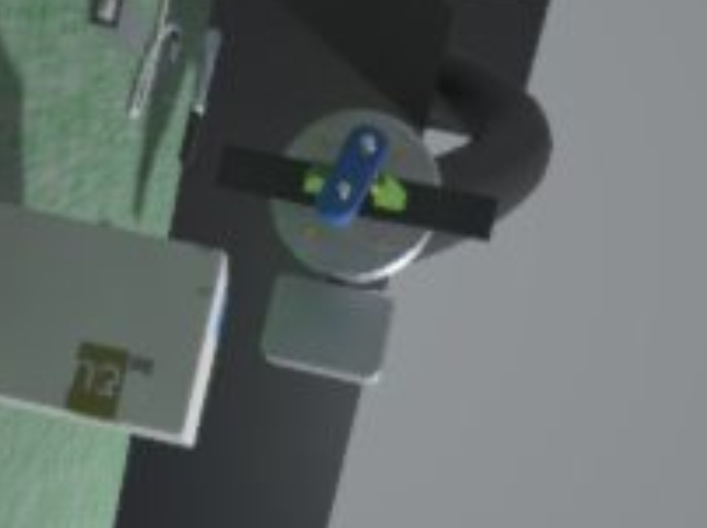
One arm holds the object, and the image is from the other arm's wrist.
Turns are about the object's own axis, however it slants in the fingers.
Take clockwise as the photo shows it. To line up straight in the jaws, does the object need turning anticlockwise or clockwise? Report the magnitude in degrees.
15° anticlockwise

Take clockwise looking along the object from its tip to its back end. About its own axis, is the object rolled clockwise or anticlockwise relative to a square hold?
Clockwise

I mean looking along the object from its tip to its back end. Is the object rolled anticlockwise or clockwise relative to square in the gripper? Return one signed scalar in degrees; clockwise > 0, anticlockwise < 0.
15

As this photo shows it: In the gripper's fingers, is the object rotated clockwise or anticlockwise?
Clockwise
